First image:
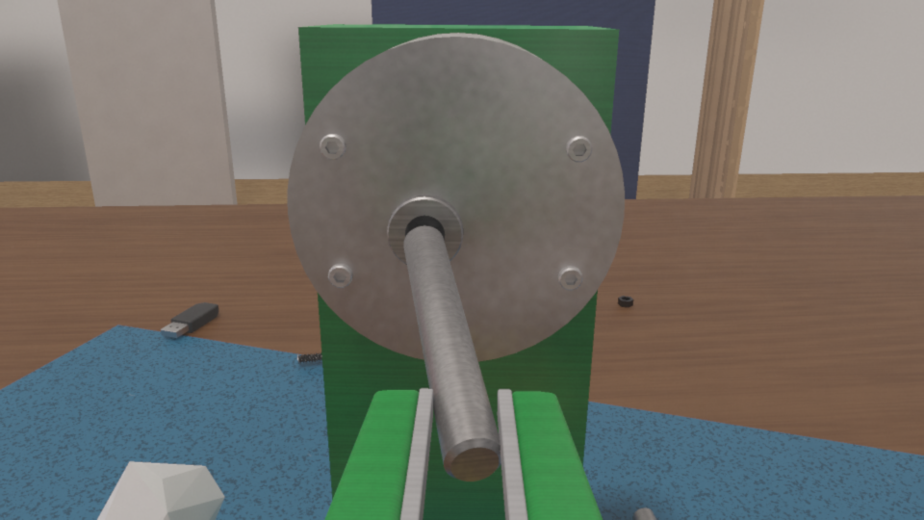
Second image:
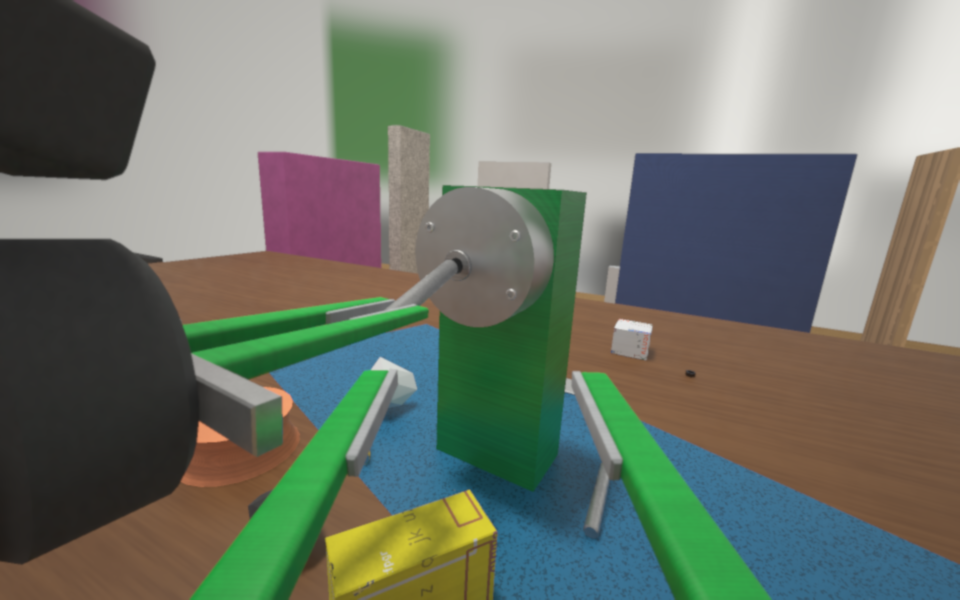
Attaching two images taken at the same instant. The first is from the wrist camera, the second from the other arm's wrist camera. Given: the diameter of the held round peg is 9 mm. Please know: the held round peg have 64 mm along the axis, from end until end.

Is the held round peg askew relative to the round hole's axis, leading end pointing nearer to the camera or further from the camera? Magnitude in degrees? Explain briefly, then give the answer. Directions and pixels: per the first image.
Leading end at (423, 241)
50 mm back along its center line: (459, 399)
If it were straight, that would be at (402, 344)
The difference has a component of 48.6 px further from the camera
At about 5.6 px/mm, that's 48.6 / 5.6 = 8.7 mm
Its tail end leans asin(8.7 / 50) = 10° that way, so its leading end points nearer to the camera
Answer: Nearer, 10°

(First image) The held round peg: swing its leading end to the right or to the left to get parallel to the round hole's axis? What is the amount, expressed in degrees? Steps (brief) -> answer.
Leading end at (423, 241)
50 mm back along its center line: (459, 399)
If it were straight, that would be at (402, 344)
The difference has a component of 68.5 px to the right
At about 6.34 px/mm, that's 68.5 / 6.34 = 10.8 mm
Its tail end leans asin(10.8 / 50) = 12° that way, so its leading end points to the left
Answer: Right, 12°
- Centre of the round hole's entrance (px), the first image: (424, 234)
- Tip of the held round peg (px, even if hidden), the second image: (450, 266)
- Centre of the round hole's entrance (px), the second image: (456, 265)
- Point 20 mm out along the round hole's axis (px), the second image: (434, 270)
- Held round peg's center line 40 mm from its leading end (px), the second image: (415, 297)
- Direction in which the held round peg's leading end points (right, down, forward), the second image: [0.35, -0.42, 0.84]
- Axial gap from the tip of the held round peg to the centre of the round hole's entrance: 5.1 mm
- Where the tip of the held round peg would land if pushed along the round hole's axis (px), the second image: (456, 265)
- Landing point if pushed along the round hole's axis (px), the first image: (424, 234)
